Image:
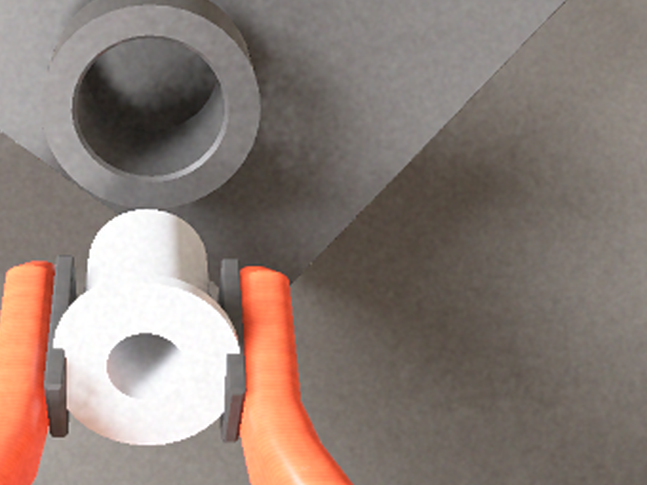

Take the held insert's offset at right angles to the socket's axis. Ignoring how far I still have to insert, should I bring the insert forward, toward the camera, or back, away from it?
I should bring it forward.

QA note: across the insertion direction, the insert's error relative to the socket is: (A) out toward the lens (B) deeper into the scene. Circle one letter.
B
